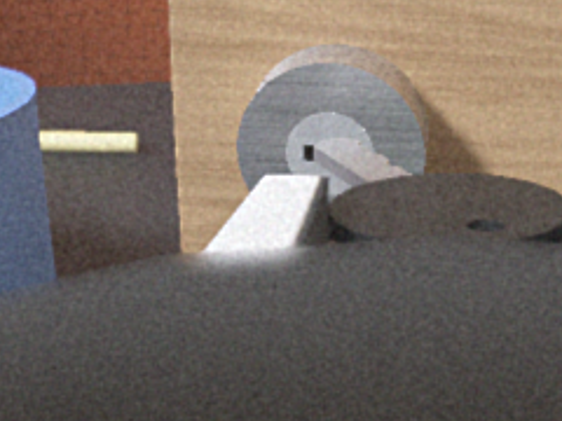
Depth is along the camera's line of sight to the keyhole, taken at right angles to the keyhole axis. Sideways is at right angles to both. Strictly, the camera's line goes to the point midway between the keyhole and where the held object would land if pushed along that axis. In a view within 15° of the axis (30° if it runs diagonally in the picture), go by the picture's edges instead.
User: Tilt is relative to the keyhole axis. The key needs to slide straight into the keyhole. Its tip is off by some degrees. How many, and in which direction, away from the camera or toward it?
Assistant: 18 degrees, away from the camera.
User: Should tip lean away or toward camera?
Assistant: toward
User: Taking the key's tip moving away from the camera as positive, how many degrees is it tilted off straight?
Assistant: 18°
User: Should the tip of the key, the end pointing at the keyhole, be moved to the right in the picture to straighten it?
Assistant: Yes
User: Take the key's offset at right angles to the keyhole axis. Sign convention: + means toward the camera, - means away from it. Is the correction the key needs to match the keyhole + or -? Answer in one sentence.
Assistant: The correction is -.
